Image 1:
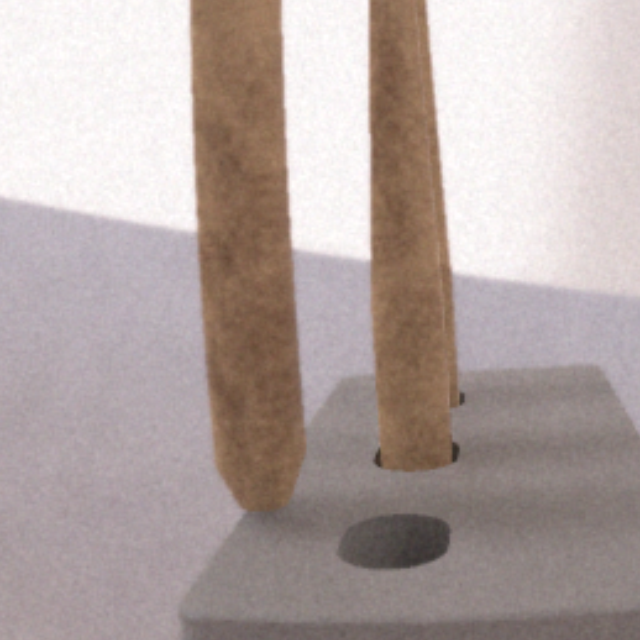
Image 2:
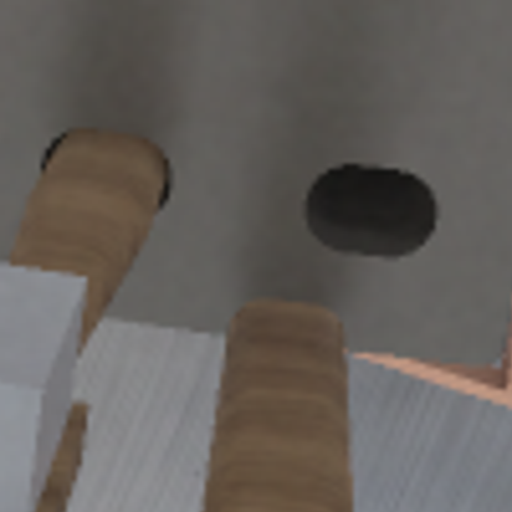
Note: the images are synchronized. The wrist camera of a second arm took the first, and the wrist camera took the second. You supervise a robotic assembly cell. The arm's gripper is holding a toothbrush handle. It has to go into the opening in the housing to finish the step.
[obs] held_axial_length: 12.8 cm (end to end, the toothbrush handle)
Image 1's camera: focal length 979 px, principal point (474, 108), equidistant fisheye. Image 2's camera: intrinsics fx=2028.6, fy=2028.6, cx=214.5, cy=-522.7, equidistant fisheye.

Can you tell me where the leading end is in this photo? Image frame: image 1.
(266, 499)
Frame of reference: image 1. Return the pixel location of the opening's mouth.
(395, 539)
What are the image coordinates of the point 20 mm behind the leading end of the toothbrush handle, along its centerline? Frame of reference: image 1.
(248, 277)
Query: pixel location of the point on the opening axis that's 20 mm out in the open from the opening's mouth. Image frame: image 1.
(378, 299)
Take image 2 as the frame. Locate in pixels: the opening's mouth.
(371, 211)
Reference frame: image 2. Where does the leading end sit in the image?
(287, 325)
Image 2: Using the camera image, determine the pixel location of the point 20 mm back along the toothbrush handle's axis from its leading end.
(283, 394)
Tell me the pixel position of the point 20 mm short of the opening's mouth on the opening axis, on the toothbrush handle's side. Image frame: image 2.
(377, 269)
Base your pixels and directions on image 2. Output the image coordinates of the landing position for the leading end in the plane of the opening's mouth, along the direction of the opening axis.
(287, 320)
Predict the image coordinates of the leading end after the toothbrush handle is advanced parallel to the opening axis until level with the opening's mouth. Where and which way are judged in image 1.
(267, 514)
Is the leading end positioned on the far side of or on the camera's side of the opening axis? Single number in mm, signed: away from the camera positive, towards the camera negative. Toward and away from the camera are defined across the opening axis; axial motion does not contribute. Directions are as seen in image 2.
10.8
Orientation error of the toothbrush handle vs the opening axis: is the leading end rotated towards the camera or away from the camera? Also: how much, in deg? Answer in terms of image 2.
0°
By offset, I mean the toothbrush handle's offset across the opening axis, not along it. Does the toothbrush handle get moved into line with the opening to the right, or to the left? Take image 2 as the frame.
right
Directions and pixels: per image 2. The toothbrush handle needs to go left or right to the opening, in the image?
Right
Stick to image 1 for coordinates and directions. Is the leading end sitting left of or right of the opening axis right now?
left
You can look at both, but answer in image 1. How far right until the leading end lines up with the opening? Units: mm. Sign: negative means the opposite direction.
10.6
